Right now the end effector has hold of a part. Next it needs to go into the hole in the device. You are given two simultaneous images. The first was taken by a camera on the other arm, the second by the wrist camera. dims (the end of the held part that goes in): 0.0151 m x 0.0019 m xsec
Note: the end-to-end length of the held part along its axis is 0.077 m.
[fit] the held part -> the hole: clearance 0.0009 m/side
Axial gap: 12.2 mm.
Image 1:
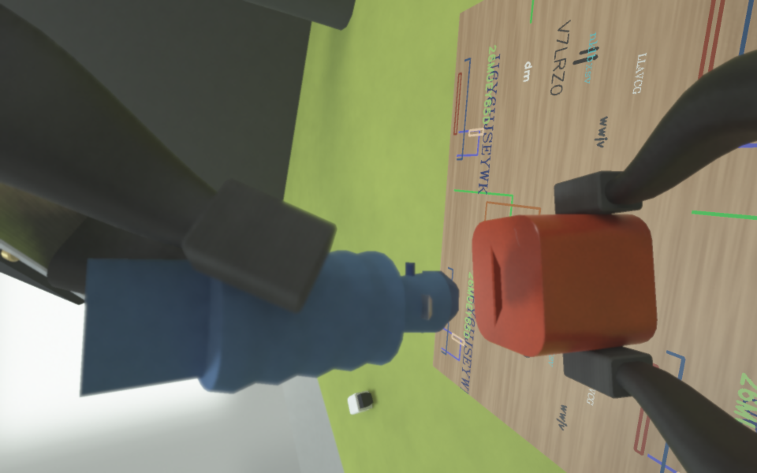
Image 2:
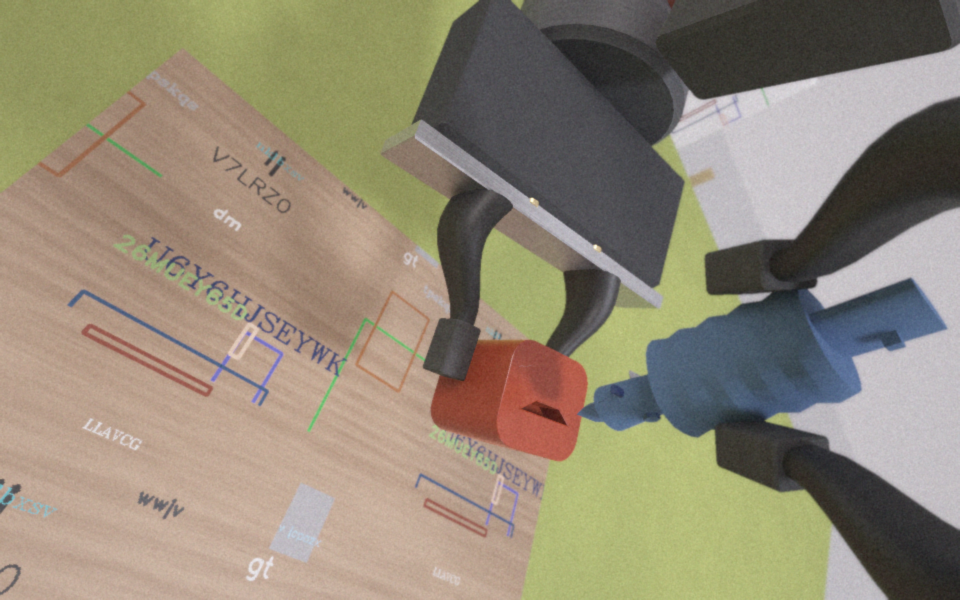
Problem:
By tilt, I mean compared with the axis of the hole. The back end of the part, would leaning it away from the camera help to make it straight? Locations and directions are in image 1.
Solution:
Yes
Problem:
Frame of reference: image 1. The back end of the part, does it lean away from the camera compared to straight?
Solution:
No
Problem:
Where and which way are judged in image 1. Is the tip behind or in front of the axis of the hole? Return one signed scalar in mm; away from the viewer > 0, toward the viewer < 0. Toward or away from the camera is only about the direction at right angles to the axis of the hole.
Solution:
0
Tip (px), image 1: (457, 299)
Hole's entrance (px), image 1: (496, 287)
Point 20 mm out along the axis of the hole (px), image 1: (427, 291)
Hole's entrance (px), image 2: (547, 411)
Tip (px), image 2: (586, 416)
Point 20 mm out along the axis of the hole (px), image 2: (603, 420)
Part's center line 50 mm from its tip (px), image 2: (772, 355)
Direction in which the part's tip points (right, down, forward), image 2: [-0.64, 0.41, 0.65]
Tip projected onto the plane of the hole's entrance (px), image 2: (553, 411)
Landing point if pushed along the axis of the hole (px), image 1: (498, 296)
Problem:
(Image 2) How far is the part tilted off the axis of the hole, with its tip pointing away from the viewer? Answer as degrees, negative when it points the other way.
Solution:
-0.1
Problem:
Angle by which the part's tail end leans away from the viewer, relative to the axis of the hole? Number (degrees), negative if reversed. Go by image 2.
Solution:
0.1
